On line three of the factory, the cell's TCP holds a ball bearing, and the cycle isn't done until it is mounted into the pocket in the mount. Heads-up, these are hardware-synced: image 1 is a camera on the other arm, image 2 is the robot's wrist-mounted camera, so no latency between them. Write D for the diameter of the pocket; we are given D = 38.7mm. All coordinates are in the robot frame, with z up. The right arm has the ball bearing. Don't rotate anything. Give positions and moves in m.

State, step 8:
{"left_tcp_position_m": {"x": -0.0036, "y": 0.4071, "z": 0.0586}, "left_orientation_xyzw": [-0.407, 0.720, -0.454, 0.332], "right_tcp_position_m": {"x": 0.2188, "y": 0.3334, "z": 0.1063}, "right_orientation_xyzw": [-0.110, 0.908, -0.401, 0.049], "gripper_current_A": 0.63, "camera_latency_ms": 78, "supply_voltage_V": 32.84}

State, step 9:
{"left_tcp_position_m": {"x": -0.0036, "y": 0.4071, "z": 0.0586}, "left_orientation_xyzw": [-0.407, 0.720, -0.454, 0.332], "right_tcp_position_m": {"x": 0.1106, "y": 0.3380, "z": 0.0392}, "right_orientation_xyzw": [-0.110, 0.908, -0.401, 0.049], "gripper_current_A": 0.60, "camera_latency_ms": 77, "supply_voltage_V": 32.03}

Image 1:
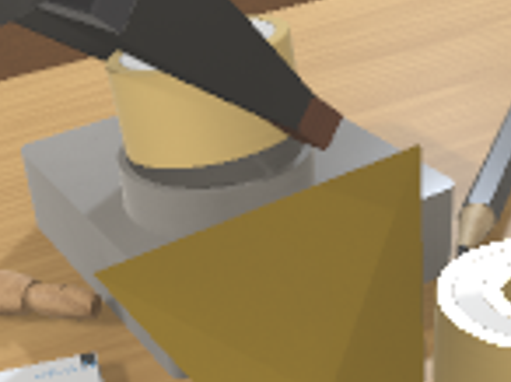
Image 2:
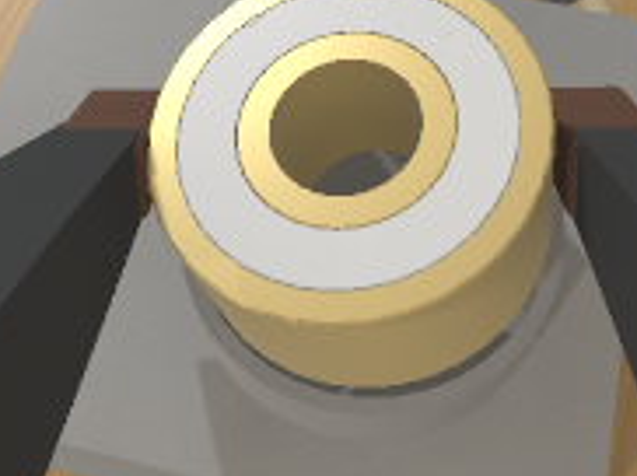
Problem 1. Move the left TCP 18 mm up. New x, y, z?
{"x": -0.0036, "y": 0.4071, "z": 0.0766}
